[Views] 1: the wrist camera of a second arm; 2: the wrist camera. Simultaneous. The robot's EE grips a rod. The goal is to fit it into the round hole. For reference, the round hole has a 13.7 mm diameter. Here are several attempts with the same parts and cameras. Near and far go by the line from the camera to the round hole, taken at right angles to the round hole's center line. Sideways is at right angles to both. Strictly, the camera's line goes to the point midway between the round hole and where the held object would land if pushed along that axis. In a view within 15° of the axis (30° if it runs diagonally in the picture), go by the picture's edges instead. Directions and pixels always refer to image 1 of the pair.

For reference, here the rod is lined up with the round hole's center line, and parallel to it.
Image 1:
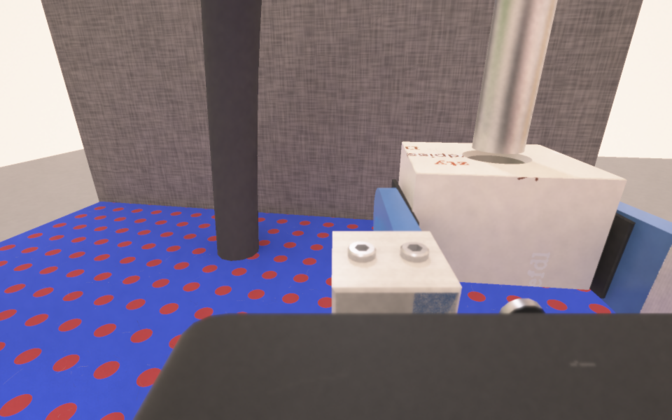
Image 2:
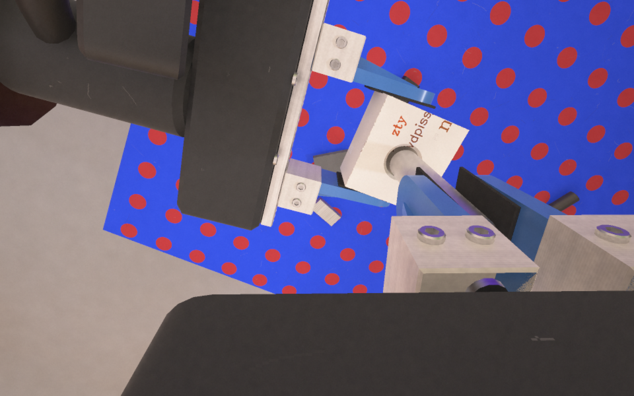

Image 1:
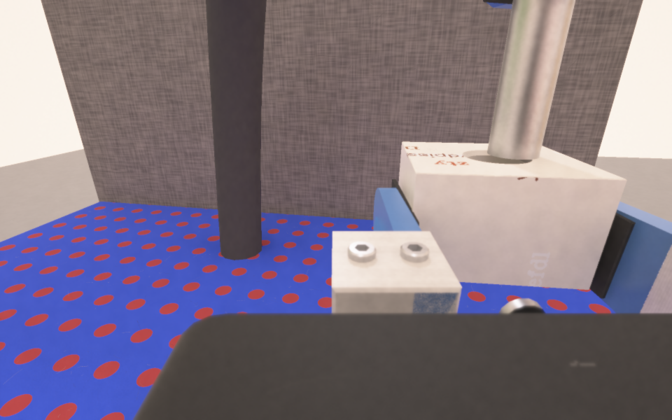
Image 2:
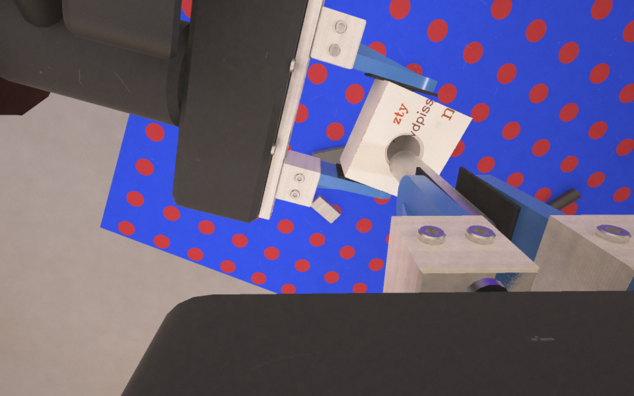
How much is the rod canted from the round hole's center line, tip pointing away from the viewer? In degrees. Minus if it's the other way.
0

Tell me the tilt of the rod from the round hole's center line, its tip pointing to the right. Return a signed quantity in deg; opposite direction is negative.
0

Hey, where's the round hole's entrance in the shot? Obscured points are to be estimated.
(495, 156)

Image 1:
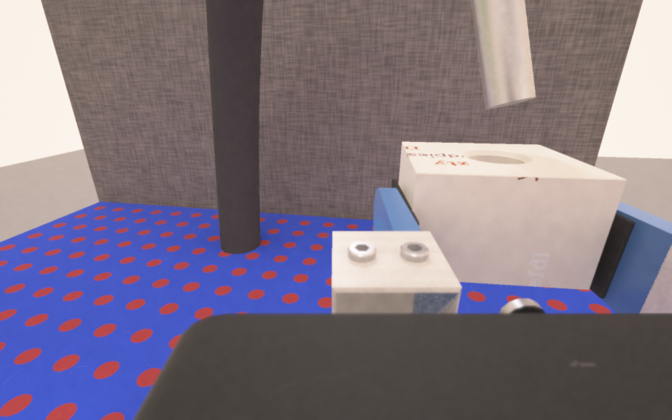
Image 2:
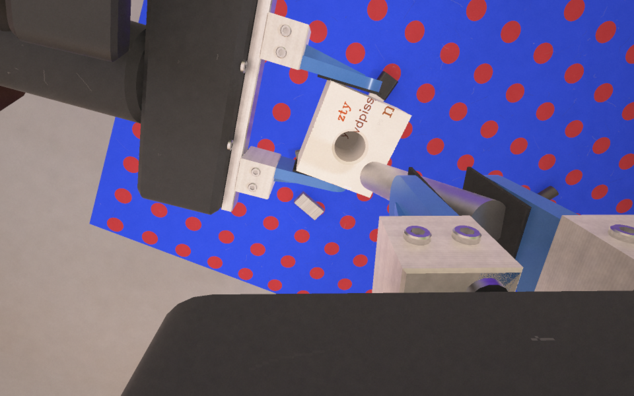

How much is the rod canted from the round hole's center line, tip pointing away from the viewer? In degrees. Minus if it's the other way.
-7

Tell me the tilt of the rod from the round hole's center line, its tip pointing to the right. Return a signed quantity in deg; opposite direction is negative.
17

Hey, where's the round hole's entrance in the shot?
(495, 156)

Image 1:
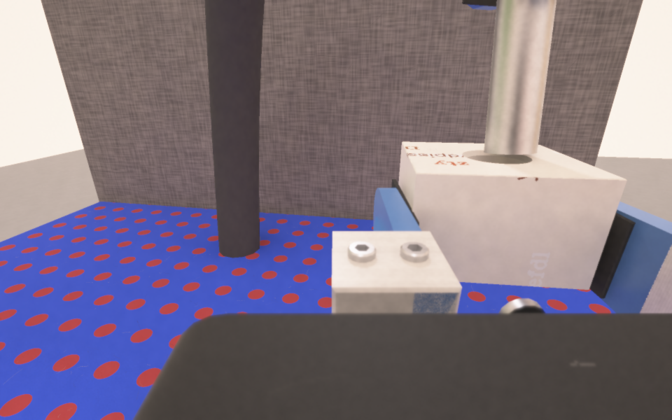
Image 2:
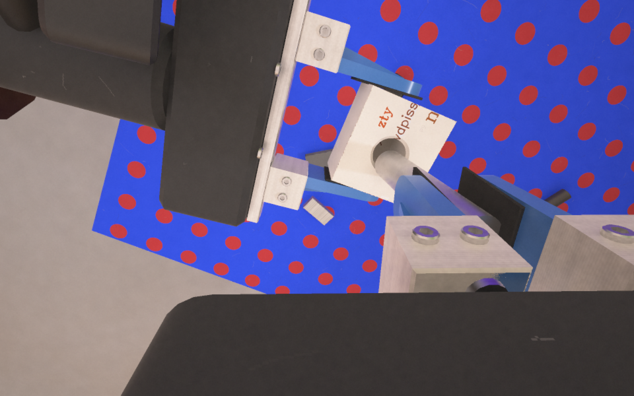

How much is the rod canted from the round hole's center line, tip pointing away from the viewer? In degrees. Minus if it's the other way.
-6

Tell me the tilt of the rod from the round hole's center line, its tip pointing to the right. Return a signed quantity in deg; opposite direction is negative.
5

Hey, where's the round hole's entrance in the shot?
(495, 156)

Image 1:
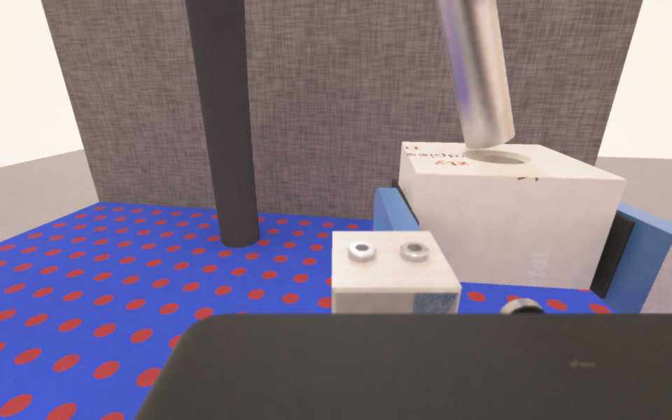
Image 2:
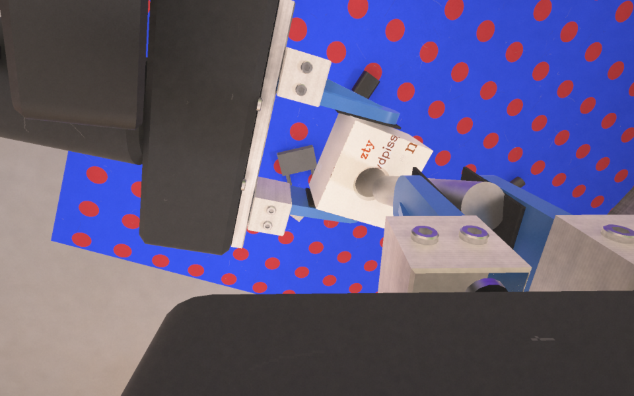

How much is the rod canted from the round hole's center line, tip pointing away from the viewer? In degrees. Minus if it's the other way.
13

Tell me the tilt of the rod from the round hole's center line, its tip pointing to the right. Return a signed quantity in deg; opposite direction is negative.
17

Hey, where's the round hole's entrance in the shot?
(495, 156)

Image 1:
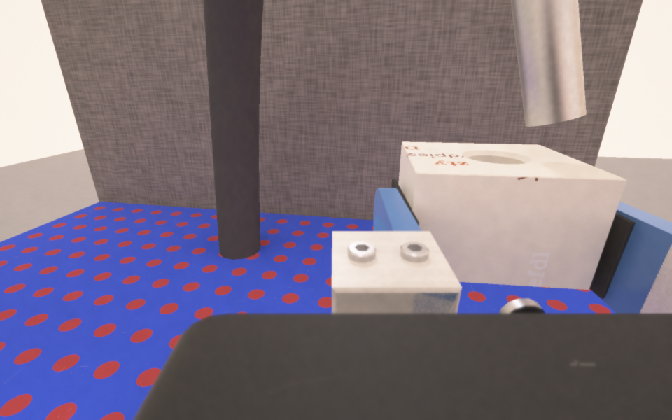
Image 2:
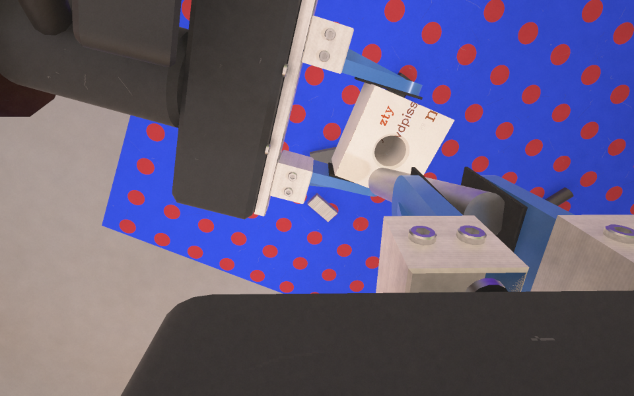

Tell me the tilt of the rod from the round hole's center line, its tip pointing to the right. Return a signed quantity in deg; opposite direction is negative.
17

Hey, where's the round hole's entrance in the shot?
(495, 156)
